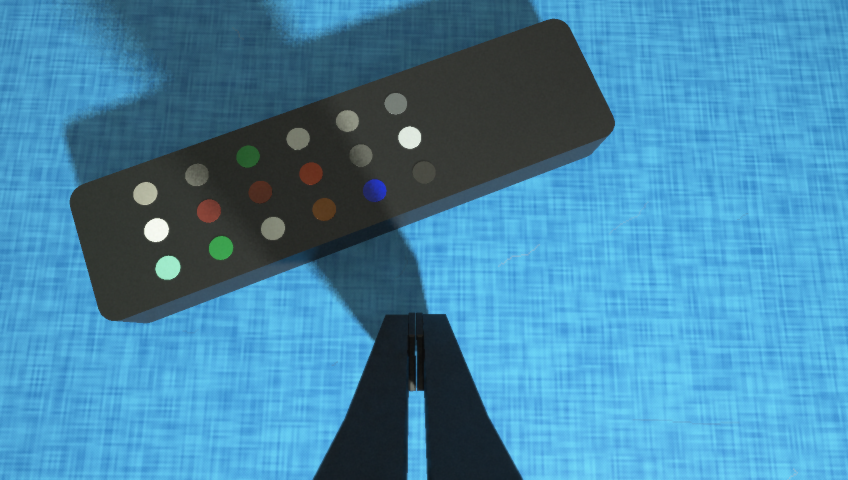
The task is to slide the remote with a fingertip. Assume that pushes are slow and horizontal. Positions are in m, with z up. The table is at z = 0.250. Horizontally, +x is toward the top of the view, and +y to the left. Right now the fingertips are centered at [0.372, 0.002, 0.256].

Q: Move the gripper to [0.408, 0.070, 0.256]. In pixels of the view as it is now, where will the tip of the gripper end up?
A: [202, 222]

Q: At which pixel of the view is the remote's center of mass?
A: [351, 169]

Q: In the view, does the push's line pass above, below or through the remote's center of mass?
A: Below it

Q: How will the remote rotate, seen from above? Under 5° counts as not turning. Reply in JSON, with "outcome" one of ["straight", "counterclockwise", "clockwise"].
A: {"outcome": "clockwise"}
